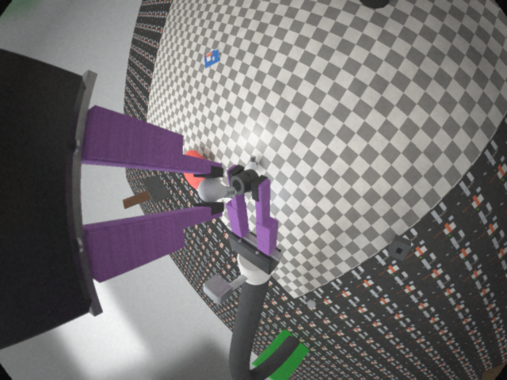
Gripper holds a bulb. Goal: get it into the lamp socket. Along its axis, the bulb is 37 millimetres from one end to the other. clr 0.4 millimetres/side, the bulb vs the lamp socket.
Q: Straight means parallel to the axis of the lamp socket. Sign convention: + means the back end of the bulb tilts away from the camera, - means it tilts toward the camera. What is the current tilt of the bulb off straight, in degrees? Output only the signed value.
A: -7.1
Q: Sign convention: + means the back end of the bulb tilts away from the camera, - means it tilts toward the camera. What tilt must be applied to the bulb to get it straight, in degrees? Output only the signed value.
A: +7.1
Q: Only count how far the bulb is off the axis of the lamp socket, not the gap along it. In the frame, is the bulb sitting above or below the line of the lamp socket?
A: Below
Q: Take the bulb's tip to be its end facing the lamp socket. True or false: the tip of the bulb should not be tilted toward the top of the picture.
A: False
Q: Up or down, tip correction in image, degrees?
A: Up 24.1°
